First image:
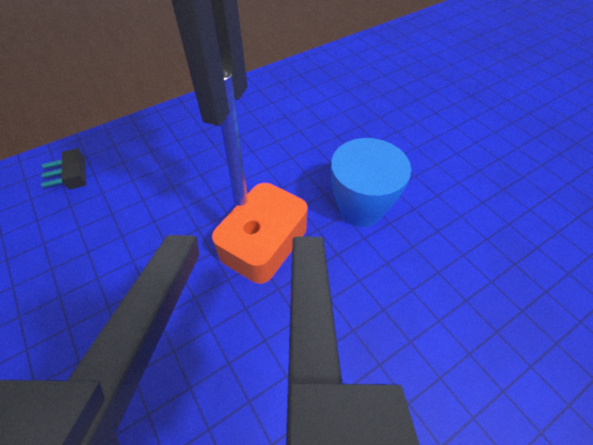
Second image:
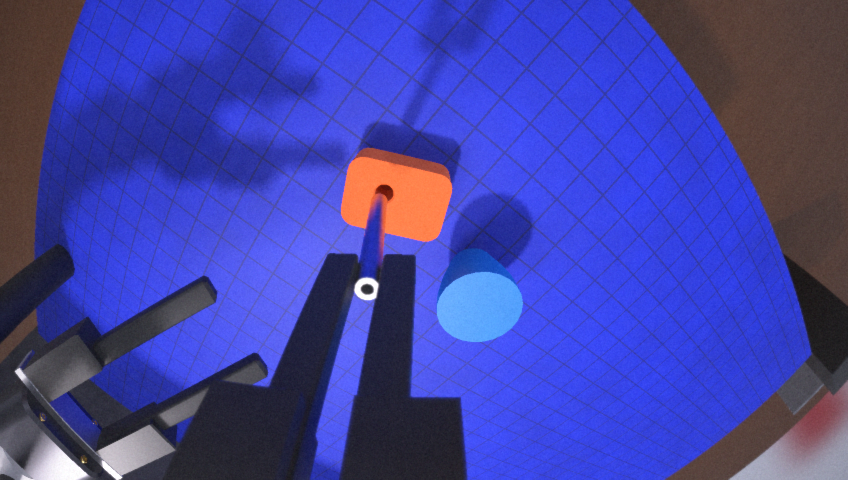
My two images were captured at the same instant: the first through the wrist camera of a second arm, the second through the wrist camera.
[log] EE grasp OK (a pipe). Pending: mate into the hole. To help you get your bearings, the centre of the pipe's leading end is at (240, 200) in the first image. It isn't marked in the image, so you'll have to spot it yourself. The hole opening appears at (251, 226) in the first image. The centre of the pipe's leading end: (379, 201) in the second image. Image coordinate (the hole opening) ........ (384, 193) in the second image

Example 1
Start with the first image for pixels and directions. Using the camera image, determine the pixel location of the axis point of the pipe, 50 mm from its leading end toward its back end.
(231, 141)
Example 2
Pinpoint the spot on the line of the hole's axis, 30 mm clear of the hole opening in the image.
(246, 200)
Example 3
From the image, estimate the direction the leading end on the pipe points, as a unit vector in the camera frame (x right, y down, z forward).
[-0.02, 0.63, 0.78]
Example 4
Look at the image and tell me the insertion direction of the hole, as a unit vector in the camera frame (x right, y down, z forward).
[0.00, 0.58, 0.81]
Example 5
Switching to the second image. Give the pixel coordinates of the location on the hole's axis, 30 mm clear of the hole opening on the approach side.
(378, 210)
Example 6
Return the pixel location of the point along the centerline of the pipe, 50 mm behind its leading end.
(373, 239)
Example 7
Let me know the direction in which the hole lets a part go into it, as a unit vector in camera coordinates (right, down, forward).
[0.01, -0.44, 0.90]
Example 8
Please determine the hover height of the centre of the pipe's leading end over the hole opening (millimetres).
28 mm
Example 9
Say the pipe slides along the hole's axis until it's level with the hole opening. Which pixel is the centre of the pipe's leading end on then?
(384, 186)
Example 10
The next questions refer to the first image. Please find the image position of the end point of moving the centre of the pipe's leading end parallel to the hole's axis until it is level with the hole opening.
(245, 224)
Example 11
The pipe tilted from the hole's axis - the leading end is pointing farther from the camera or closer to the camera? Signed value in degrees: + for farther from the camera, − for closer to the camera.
-3.2
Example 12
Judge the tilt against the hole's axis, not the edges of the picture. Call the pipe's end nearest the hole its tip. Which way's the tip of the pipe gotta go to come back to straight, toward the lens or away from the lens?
Away
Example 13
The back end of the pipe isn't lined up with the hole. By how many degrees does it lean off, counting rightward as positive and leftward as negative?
+1.8°
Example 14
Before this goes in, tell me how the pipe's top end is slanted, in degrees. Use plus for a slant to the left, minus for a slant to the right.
-1.8°
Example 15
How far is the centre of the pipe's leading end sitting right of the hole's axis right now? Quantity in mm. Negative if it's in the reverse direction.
-4
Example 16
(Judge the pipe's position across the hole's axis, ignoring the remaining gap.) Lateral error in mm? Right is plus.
-4 mm
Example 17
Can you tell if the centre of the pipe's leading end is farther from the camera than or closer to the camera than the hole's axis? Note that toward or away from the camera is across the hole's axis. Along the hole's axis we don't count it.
farther
